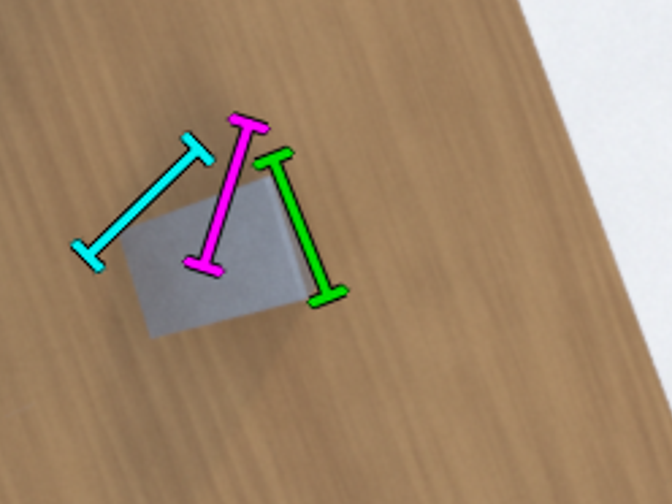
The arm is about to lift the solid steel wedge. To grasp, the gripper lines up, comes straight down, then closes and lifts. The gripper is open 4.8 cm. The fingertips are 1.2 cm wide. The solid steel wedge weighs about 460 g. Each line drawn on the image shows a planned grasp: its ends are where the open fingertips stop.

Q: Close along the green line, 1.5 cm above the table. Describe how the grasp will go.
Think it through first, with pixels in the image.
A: Open fingertips: (273, 158) and (328, 296)
Way in: clear.
The fingers overlap it by 3.5 cm from their tips.
Width at the pads: 3.6 cm
Once gripped, the pads press on it head-on.
Weight: about 460 g
Center of mass: (236, 253), 2.0 cm horizontally from the middle of where it's gripped
The pads can hold that.
Answer: It's held firmly, and lifts cleanly.
